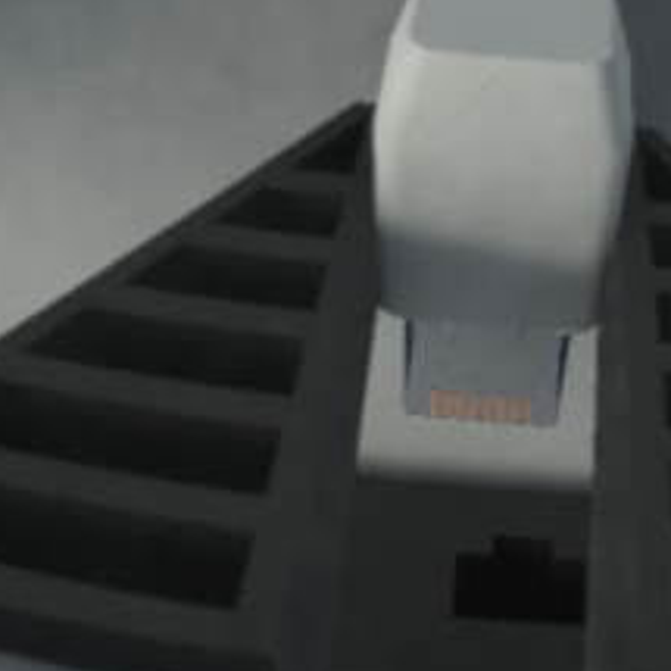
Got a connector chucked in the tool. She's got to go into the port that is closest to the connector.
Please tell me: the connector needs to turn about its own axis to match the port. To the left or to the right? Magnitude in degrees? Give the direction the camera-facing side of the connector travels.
right, 1°
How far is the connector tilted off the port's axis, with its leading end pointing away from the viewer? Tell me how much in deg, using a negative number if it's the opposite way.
3
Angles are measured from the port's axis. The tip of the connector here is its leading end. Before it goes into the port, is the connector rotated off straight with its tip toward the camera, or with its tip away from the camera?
It's rotated with its tip away from the camera.
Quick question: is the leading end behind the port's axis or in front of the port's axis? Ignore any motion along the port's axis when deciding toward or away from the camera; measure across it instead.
behind
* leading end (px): (482, 388)
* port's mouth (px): (521, 588)
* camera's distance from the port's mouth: 12.1 cm
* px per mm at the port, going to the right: 10.8
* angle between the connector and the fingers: 89°
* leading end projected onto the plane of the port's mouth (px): (467, 559)
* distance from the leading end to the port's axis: 5.9 mm
